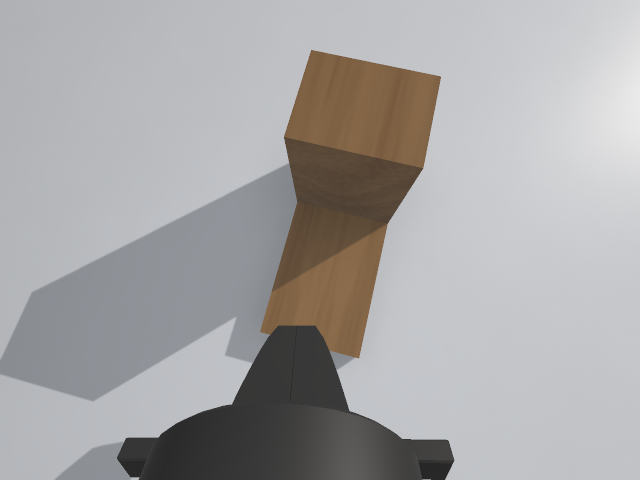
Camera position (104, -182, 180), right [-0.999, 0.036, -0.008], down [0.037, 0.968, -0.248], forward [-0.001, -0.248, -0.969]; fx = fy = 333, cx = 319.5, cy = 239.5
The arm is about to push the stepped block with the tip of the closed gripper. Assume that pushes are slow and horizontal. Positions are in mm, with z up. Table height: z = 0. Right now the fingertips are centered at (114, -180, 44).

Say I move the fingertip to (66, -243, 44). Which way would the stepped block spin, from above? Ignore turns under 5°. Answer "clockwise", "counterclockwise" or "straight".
counterclockwise
